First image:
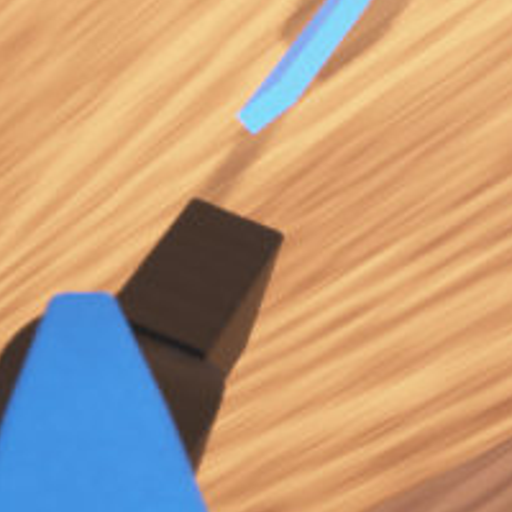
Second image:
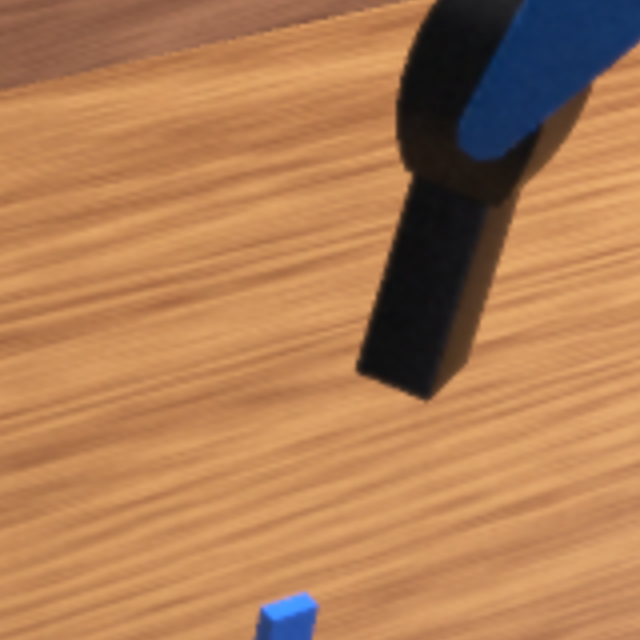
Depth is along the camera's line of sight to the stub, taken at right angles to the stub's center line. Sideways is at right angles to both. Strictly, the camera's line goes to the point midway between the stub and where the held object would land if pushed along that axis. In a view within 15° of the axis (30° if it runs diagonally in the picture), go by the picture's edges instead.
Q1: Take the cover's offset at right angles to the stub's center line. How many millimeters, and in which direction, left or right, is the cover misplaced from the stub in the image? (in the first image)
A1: 6.2 mm, right
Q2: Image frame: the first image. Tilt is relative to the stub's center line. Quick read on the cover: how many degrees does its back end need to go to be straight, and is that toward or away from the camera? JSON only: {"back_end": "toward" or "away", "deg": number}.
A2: {"back_end": "away", "deg": 10}
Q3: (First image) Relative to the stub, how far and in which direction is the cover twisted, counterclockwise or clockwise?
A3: It's twisted 30° counterclockwise.
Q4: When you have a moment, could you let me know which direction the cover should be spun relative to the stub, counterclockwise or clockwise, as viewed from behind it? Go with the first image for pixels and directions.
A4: Clockwise
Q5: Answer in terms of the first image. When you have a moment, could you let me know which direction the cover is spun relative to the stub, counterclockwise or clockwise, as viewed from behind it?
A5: Counterclockwise
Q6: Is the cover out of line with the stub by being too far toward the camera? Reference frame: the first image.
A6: Yes
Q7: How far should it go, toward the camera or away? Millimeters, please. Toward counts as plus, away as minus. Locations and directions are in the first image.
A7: -6.6 mm
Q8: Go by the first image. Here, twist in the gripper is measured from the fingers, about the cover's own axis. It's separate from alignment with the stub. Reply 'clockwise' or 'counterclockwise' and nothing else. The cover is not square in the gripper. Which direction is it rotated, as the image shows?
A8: clockwise
